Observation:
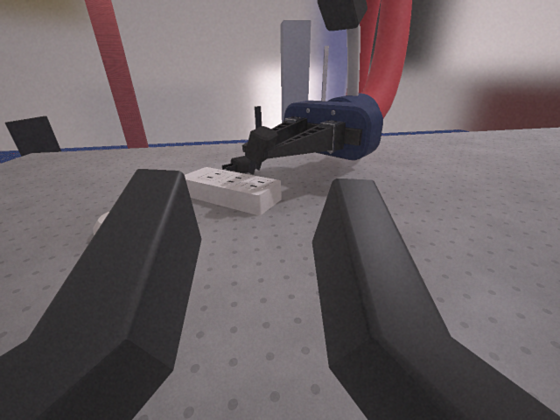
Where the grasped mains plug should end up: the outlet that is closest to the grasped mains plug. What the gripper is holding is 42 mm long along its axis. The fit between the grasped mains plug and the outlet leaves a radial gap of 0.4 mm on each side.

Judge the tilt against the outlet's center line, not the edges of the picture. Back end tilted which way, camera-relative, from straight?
Toward the camera.

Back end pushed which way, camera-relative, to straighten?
Away from the camera.

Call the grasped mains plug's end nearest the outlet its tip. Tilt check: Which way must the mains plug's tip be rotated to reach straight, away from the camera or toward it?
The tip must be rotated 13° toward the camera.

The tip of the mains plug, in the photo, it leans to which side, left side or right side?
left

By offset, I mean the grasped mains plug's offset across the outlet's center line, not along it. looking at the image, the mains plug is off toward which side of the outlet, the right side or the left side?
the left side

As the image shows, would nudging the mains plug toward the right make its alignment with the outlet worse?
No

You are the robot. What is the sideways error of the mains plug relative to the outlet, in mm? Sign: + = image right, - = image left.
-2.7 mm
